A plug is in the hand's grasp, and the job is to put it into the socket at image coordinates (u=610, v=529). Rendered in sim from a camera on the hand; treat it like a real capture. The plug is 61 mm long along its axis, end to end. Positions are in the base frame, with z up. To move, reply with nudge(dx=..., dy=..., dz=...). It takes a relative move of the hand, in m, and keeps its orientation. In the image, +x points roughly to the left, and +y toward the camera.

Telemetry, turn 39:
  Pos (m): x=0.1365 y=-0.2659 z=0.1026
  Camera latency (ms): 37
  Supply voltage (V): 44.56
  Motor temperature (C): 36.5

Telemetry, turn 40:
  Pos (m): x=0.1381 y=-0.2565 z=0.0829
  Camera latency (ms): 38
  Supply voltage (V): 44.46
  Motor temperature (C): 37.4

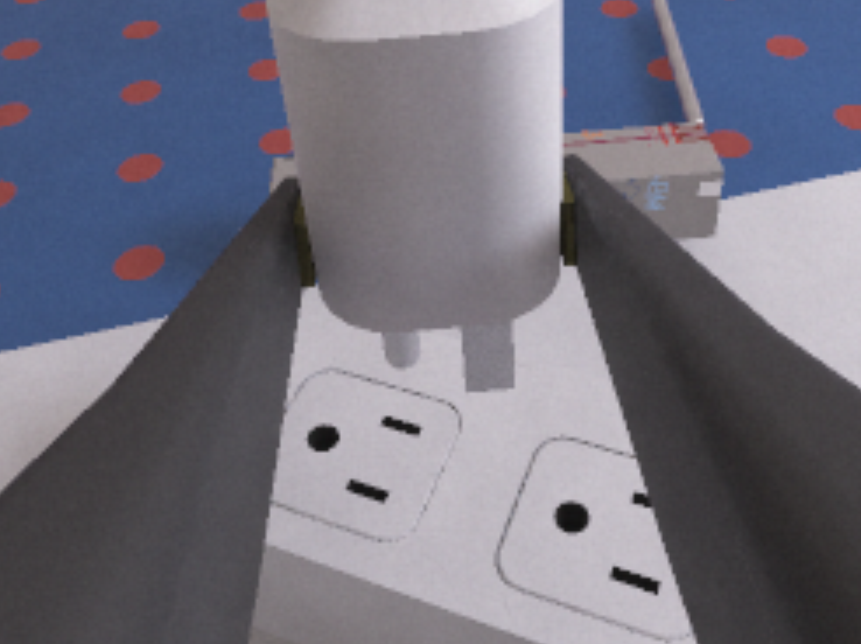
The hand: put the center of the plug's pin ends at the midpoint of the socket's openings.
nudge(dx=-0.0215, dy=0.0081, dz=-0.0327)
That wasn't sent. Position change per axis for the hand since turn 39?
x=0.0016 y=0.0094 z=-0.0197
